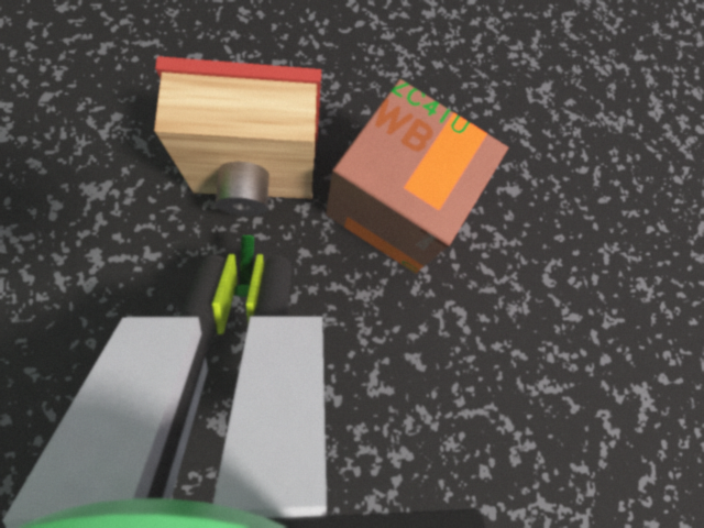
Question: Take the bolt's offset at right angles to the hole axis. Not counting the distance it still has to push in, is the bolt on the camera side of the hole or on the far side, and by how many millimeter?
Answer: On the camera side, 3.4 mm.

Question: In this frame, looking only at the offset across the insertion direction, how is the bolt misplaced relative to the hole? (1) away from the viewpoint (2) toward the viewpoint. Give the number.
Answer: 2

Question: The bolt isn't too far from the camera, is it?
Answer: No, it isn't.

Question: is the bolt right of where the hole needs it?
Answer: yes

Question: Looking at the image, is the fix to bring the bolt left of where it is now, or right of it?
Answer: The fix is to bring it left.

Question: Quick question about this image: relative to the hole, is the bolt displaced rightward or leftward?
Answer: It's displaced rightward.
